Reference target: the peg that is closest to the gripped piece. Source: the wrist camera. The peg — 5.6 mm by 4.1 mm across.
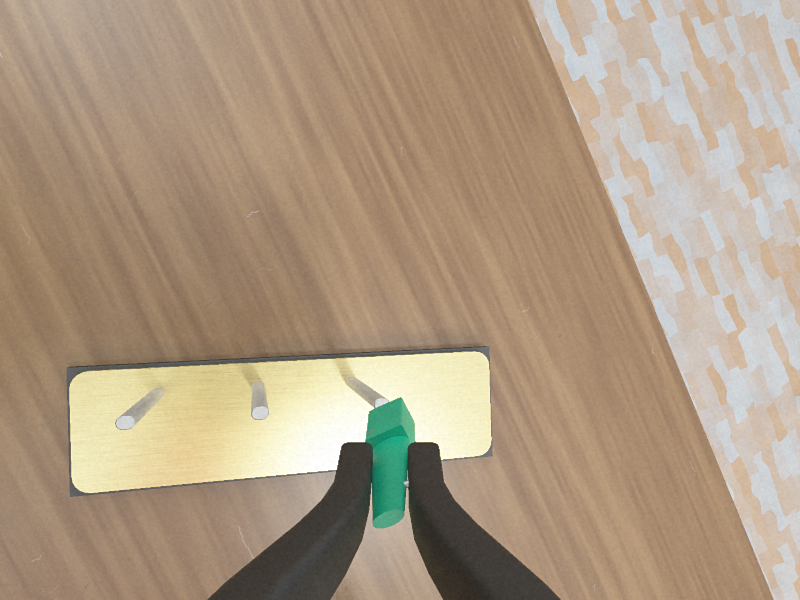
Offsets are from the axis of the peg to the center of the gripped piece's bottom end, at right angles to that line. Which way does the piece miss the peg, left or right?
left
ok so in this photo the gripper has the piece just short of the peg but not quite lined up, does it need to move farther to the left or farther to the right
farther to the right
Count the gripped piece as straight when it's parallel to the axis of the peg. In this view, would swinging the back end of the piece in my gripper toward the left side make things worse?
Yes
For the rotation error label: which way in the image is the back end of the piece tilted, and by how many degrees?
Left, 13°
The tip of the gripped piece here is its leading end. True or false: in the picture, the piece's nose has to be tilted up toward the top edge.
False
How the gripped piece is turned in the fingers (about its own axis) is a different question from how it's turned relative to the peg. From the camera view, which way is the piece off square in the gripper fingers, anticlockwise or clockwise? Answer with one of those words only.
anticlockwise
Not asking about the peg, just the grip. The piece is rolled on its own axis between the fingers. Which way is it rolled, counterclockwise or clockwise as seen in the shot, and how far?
Counterclockwise, 26°
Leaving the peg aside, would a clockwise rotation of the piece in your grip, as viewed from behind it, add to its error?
No
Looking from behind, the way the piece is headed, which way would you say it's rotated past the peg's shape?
Counterclockwise.
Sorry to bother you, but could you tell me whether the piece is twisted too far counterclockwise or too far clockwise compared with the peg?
Counterclockwise
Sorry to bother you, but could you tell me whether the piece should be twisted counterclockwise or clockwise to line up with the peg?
Clockwise
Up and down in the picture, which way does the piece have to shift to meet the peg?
Down
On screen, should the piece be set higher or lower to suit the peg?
lower
